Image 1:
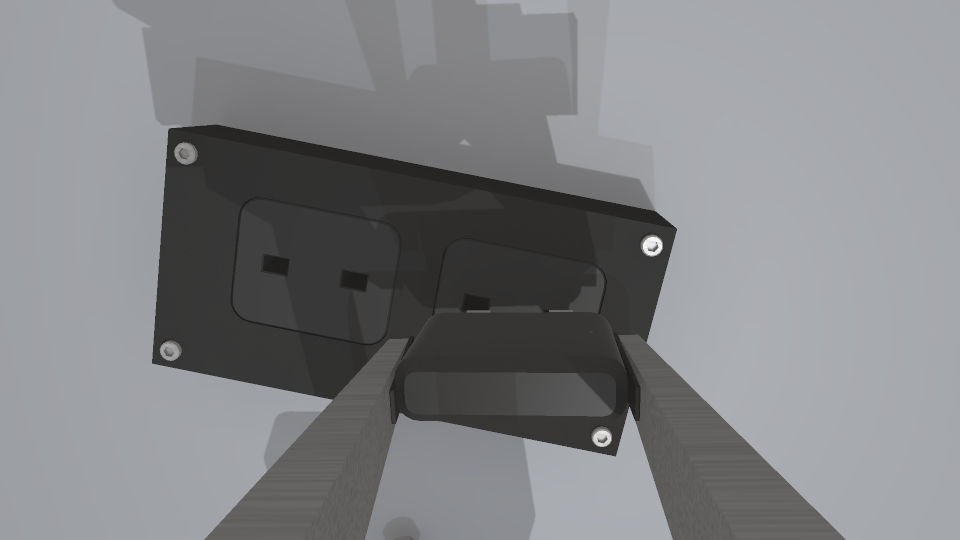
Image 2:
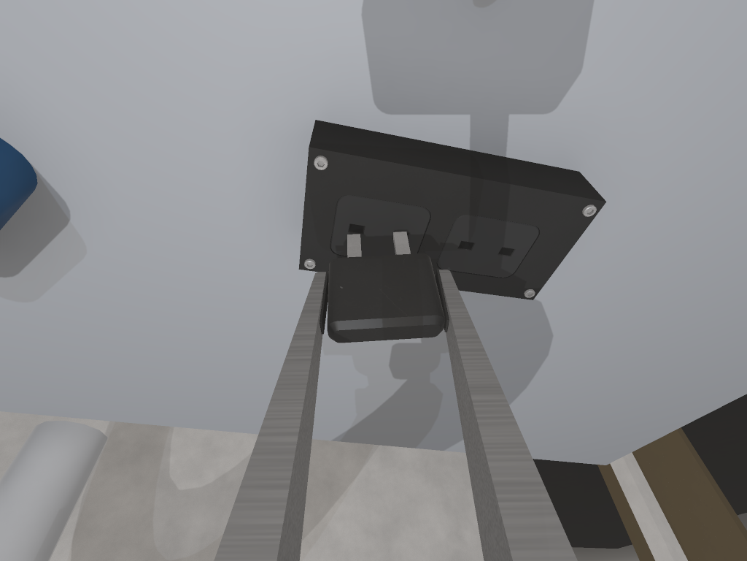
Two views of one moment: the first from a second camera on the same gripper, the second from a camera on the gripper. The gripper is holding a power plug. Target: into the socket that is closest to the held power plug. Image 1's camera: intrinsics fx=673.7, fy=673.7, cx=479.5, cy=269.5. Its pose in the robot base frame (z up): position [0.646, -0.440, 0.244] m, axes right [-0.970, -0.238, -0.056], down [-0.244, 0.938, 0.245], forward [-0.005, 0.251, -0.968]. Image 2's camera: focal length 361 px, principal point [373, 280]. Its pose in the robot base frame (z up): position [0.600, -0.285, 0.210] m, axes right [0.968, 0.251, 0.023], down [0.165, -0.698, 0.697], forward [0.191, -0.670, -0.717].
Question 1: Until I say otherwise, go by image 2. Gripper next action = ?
Tilt the power plug's tail end 2 degrees left and 3 degrees toward the camera, pivoting on its tip. Turn it 13 degrees clockwise, as seen from its tail end. Move the power plug 1.1 mm right. Then push it straight in.
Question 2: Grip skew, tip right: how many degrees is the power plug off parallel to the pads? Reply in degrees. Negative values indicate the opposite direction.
-3
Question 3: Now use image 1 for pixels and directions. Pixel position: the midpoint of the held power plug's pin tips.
[519, 316]
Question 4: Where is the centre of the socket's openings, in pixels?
[515, 313]
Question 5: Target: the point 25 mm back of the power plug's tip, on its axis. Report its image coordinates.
[515, 344]
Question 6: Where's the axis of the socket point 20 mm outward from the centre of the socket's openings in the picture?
[515, 338]
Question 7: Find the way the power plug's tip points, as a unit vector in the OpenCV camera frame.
[0.10, -0.19, 0.98]
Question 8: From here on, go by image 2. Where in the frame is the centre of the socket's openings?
[378, 232]
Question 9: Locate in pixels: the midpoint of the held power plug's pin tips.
[376, 235]
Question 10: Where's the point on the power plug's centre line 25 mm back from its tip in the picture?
[380, 273]
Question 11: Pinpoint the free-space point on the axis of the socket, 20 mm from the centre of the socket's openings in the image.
[380, 259]
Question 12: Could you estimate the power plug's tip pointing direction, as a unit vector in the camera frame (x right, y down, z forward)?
[-0.06, -0.74, 0.67]
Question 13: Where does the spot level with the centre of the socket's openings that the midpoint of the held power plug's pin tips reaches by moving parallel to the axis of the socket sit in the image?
[376, 232]
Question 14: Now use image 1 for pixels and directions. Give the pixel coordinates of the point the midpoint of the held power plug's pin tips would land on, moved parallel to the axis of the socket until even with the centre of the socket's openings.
[519, 313]
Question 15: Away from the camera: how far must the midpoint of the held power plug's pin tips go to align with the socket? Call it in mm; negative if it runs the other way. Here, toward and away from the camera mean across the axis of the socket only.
-0.2
